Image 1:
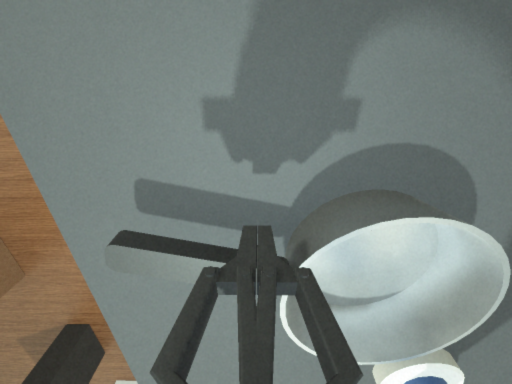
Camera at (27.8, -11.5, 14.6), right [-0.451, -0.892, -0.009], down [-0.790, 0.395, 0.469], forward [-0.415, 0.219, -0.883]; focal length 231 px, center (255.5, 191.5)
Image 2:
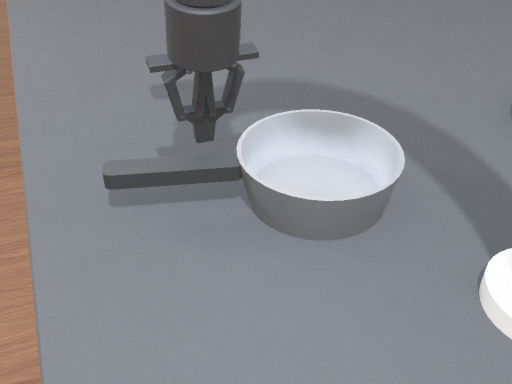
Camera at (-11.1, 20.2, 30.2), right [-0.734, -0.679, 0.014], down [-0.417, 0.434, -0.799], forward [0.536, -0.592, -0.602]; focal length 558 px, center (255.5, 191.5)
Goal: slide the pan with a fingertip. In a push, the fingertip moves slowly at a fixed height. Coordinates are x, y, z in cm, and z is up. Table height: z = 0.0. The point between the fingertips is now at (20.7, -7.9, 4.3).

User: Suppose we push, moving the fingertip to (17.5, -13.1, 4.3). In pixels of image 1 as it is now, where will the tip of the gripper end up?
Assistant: (363, 239)

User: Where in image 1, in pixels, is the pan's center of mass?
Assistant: (358, 269)

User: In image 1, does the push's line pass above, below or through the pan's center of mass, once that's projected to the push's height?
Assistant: Above it

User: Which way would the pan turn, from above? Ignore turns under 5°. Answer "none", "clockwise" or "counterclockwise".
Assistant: clockwise
